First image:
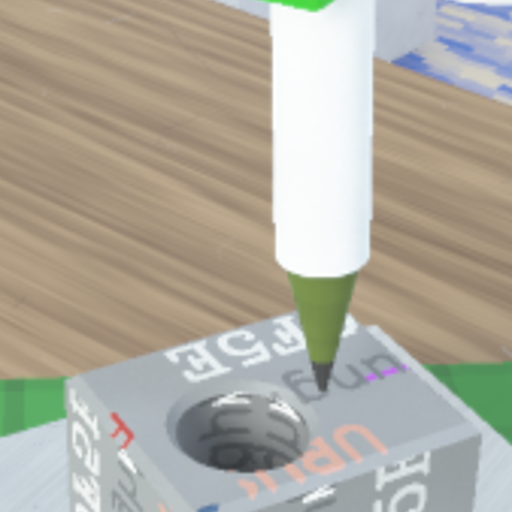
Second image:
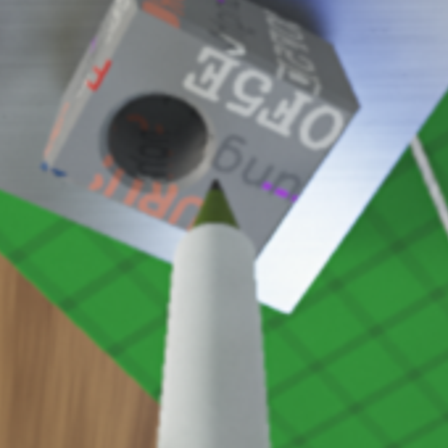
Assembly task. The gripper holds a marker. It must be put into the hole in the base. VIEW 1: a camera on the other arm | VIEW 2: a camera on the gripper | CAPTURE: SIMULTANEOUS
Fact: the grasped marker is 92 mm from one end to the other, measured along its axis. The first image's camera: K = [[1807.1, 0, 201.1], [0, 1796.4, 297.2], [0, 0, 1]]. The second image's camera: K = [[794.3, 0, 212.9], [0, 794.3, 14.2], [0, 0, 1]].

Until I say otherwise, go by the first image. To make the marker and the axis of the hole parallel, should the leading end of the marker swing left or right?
Left
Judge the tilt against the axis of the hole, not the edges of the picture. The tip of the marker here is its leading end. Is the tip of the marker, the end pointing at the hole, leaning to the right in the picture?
Yes
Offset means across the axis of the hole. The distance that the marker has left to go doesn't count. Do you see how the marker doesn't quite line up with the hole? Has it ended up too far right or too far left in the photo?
It's ended up too far right.
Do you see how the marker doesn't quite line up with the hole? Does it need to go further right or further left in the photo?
It needs to go further left.
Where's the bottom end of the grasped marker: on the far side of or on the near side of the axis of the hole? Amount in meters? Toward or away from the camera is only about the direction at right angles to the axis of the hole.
0.0072 m to the far side
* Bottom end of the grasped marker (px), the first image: (322, 388)
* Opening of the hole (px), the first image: (242, 424)
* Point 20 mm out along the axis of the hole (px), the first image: (246, 327)
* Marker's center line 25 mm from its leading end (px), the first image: (322, 266)
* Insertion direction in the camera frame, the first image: [-0.01, 0.84, 0.54]
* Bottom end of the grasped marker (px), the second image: (215, 181)
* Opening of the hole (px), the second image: (157, 143)
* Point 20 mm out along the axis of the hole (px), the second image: (154, 194)
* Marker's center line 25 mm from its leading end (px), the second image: (215, 249)
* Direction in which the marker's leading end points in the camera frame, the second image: [0.01, -0.32, 0.95]
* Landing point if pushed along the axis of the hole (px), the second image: (215, 174)
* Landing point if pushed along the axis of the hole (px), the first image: (321, 403)
